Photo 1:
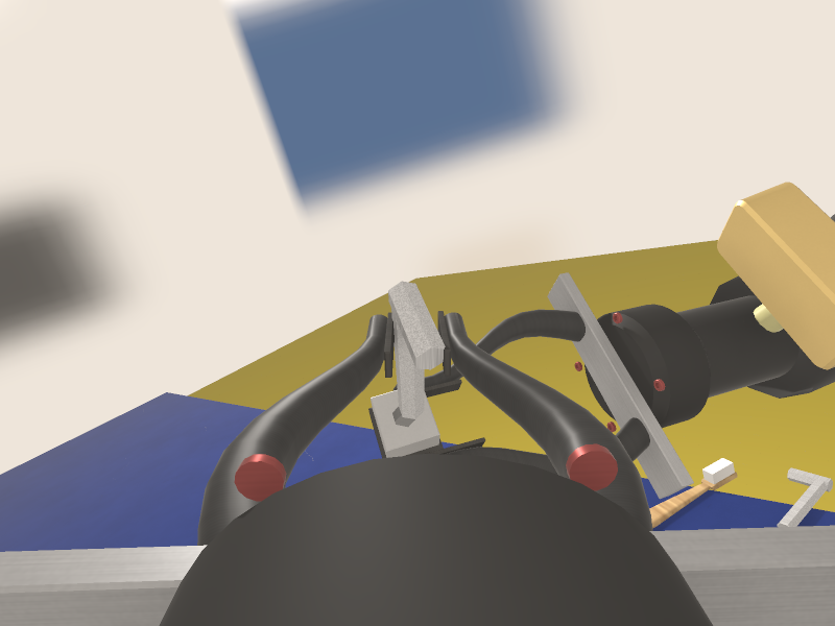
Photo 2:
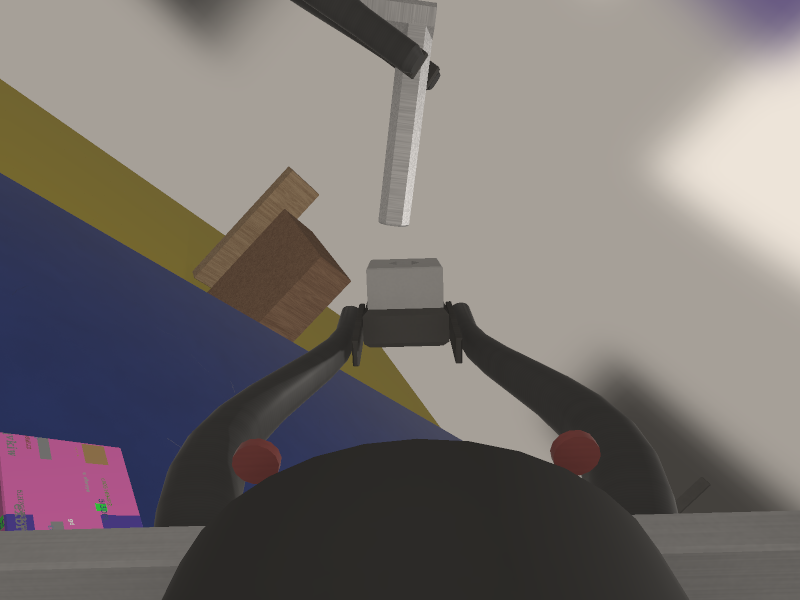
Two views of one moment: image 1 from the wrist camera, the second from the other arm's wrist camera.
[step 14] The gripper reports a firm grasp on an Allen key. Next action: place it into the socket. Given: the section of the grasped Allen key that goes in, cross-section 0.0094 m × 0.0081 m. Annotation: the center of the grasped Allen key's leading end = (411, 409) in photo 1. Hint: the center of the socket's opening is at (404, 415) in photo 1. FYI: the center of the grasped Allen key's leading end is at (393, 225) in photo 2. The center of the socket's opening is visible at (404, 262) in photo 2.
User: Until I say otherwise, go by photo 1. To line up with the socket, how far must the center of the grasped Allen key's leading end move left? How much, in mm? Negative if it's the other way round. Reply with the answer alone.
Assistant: +2.7
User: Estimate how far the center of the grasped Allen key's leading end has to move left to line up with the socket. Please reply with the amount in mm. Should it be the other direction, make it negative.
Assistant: +2.7
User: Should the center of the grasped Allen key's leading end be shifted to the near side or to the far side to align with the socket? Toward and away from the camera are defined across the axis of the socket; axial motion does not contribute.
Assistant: far side
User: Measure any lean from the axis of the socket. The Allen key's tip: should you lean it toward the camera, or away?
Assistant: away
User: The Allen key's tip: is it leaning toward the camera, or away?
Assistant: toward
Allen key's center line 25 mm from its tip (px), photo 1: (409, 369)
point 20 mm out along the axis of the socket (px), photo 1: (403, 394)
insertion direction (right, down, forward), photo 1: [0.00, 0.53, 0.85]
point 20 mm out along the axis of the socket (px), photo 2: (402, 197)
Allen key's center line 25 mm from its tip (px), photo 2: (403, 138)
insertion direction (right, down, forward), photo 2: [0.03, 0.98, 0.21]
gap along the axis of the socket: 11.9 mm
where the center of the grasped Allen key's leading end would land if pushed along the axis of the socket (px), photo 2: (394, 263)
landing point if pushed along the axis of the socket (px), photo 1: (411, 421)
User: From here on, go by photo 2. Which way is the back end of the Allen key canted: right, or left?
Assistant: It's canted right.
